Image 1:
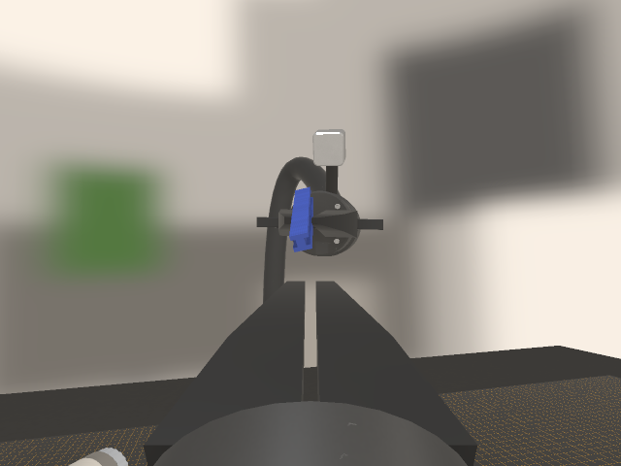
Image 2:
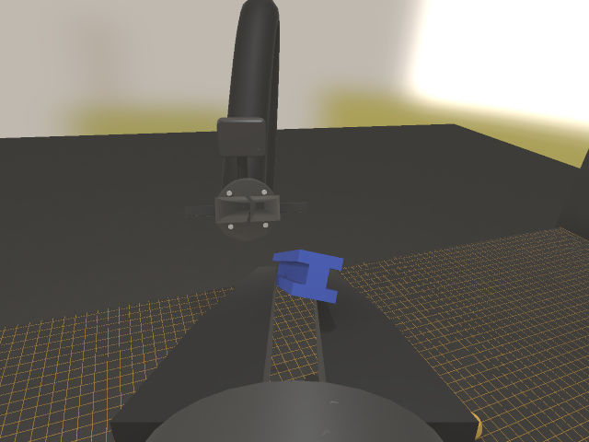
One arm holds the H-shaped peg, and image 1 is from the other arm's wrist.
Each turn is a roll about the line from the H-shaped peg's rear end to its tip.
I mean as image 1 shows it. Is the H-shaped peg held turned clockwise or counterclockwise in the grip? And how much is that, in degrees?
11° counterclockwise
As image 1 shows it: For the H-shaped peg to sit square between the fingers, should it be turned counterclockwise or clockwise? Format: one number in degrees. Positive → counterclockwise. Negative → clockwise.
-11
